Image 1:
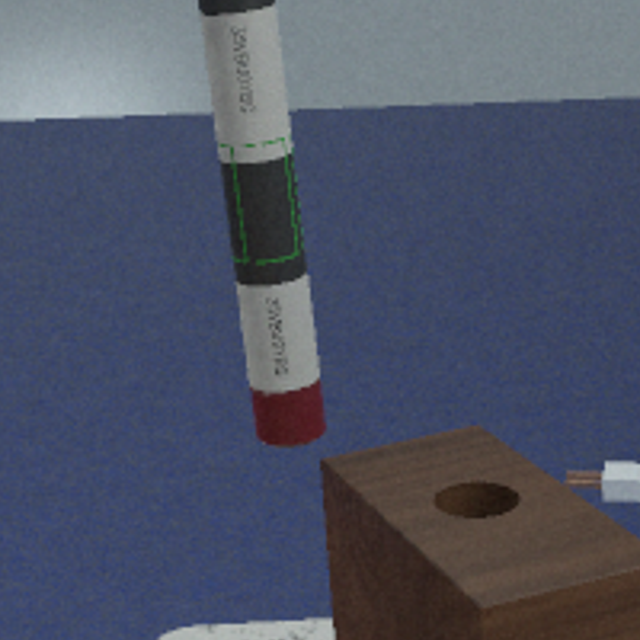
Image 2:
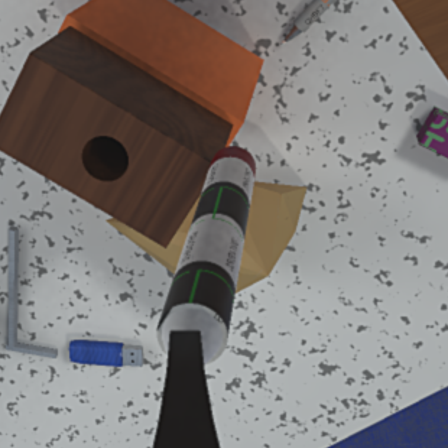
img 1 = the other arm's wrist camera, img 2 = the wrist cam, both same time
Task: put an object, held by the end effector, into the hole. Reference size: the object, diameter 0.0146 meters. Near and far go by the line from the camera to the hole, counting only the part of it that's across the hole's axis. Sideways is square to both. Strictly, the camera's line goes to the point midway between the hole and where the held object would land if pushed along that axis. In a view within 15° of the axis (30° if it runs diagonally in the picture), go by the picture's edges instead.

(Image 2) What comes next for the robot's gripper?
Tilt the object's back end 2° farther from the camera, pivoting on its leading end. Shift the object 3.87 cm left and 2.09 cm farther from the camera. Then push it straight in.
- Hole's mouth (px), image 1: (476, 499)
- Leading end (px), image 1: (291, 435)
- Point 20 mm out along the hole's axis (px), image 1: (471, 402)
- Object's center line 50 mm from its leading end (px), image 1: (262, 204)
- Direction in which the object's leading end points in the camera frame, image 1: [0.14, 0.94, 0.31]
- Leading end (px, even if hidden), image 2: (233, 166)
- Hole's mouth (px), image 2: (105, 158)
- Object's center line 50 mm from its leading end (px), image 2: (219, 225)
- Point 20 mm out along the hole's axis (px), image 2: (89, 179)
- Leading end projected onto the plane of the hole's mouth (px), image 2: (235, 161)
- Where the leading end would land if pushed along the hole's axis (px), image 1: (293, 456)
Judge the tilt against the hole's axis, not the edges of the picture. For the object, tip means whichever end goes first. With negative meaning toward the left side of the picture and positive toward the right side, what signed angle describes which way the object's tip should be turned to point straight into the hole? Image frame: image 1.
-2°
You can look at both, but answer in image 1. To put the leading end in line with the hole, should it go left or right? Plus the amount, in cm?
Right, 3.56 cm
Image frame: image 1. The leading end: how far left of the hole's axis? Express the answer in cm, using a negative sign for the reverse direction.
3.56
